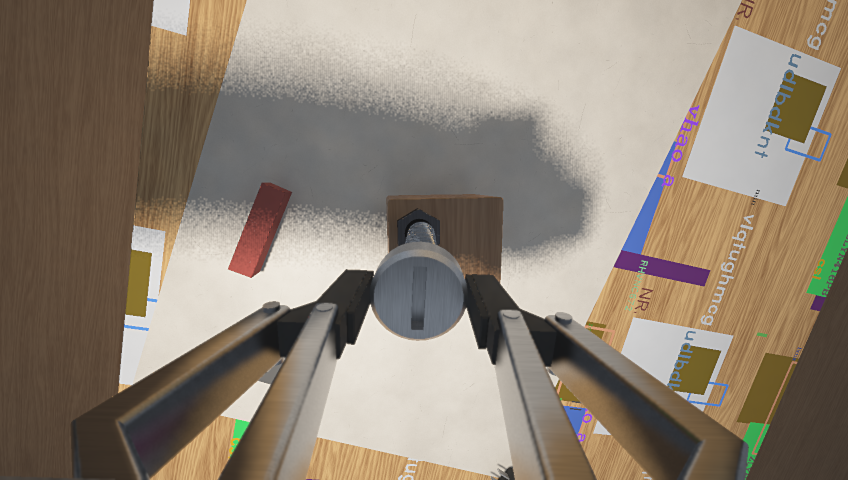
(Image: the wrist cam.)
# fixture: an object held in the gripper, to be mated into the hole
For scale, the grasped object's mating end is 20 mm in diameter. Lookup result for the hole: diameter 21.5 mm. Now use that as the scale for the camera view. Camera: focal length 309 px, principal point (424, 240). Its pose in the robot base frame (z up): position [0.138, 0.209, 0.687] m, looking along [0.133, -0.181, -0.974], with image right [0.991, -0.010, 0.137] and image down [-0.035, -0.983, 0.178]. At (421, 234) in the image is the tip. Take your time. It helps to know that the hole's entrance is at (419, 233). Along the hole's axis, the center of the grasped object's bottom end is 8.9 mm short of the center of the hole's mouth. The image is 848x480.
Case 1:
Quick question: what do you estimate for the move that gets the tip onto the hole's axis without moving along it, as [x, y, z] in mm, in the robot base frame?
[-0.4, 0.0, 0.0]
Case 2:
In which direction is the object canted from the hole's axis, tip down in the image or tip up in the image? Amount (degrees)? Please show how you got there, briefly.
Tip at (421, 234)
50 mm back along its center line: (420, 255)
If it were straight, that would be at (432, 249)
The difference has a component of 5.4 px down in the image
At about 1.74 px/mm, that's 5.4 / 1.74 = 3.1 mm
Its tail end leans asin(3.1 / 50) = 4° that way, so its tip points up in the image
Answer: up, 4°
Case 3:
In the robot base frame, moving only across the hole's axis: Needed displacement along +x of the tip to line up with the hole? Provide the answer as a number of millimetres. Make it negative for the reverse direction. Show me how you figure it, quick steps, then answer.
Move right ≈ -0.4 mm, along [1.00, -0.01, 0.00]
Move down in the image ≈ 0.0 mm, along [-0.01, -1.00, 0.00]
x: -0.4 × 1.0 + 0.0 × -0.01 = -0.4 mm
Answer: -0.4
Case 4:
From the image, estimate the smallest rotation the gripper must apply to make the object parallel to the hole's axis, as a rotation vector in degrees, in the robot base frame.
[-4, 8, 0]
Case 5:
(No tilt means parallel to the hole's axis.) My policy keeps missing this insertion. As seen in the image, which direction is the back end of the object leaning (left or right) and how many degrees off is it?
Left, 8 degrees
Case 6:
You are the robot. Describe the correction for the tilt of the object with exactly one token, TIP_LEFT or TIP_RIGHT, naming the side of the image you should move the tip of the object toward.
TIP_LEFT
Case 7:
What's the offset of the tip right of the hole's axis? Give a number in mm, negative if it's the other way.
0.4
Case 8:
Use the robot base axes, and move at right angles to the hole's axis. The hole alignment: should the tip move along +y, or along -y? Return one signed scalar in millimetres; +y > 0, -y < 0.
0.0
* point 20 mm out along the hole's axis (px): (422, 237)
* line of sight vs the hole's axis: 11°
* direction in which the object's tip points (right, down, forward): [0.00, -0.24, 0.97]
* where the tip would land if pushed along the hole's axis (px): (419, 233)
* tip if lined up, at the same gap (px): (420, 235)
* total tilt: 9°
